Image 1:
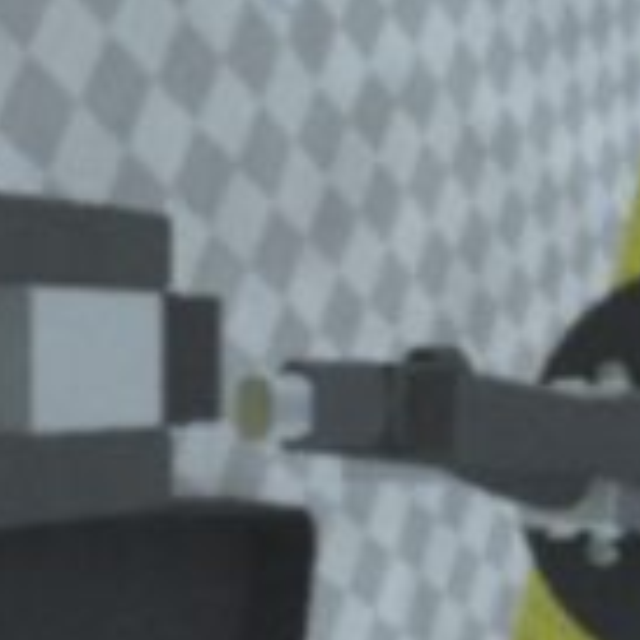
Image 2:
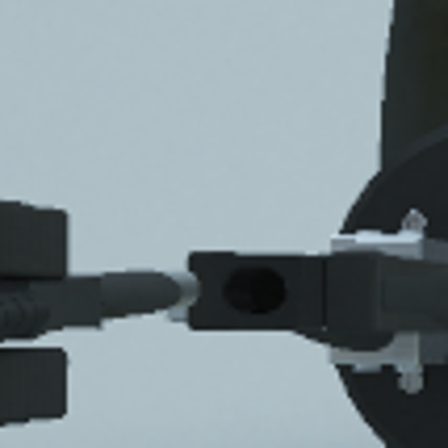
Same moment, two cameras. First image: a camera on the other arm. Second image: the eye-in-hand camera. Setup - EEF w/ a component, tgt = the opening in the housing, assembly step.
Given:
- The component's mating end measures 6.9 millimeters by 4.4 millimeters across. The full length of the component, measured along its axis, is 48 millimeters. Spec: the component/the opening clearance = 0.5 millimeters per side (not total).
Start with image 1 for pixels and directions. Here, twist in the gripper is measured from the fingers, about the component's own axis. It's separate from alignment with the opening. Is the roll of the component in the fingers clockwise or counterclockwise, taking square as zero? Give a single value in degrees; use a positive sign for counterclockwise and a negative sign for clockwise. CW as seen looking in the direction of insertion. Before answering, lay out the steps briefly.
Across its tip, its midline runs from (254, 374) to (254, 442)
Square in the fingers, that would run from (254, 374) to (254, 442)
So it's rolled about 0°
So: 0

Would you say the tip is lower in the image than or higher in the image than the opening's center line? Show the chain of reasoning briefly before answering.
Tip at (254, 408), opening at (178, 359)
Gap along the axis ≈ 11.6 mm
Pushed straight in, it lands at (178, 411)
Its miss has a component of 52.1 px down in the image
Scale that way ≈ 10.8 px/mm
Offset = 52.1 / 10.8 = 4.8 mm
So: lower

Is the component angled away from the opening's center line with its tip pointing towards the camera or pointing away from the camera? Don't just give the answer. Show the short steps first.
Tip at (254, 408)
30 mm back along its center line: (392, 401)
If it were straight, that would be at (411, 401)
The difference has a component of 18.8 px away from the camera
At about 7.73 px/mm, that's 18.8 / 7.73 = 2.4 mm
Its rear end leans asin(2.4 / 30) = 5° that way, so its tip points towards the camera
So: towards
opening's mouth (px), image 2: (254, 291)
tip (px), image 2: (173, 288)
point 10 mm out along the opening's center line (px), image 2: (218, 289)
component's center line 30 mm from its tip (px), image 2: (28, 305)
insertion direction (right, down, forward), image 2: [0.21, -0.01, 0.98]
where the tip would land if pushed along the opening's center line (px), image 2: (218, 290)
